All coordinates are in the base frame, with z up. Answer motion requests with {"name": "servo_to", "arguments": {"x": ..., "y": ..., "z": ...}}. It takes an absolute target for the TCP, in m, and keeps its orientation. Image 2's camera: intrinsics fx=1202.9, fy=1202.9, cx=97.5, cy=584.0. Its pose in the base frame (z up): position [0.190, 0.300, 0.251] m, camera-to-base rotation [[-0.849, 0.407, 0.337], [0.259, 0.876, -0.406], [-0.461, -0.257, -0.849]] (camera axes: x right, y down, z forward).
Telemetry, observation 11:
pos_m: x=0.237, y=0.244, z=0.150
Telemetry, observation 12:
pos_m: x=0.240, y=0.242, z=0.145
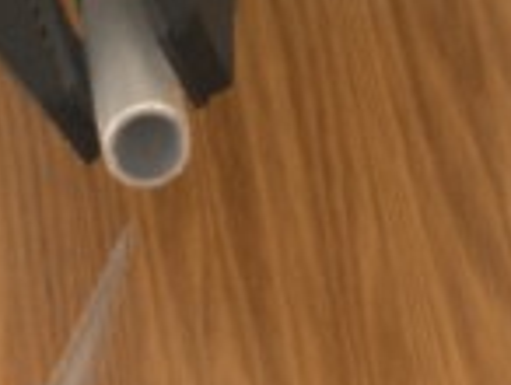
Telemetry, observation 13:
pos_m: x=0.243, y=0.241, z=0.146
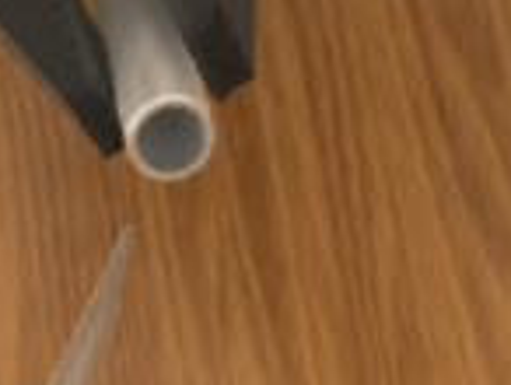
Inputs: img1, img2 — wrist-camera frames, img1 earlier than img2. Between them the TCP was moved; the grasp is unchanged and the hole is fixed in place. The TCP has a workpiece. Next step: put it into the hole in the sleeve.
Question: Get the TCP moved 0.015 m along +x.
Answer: {"name": "servo_to", "arguments": {"x": 0.258, "y": 0.241, "z": 0.146}}
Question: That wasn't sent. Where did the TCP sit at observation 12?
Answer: x=0.240, y=0.242, z=0.145
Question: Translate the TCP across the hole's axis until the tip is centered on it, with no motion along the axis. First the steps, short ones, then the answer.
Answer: Now at x=0.243, y=0.241, z=0.146
Move by x=-0.011, y=-0.003, z=0.008
x: 0.243 - 0.011 = 0.232
y: 0.241 - 0.003 = 0.238
z: 0.146 + 0.008 = 0.154
=> {"name": "servo_to", "arguments": {"x": 0.232, "y": 0.238, "z": 0.154}}
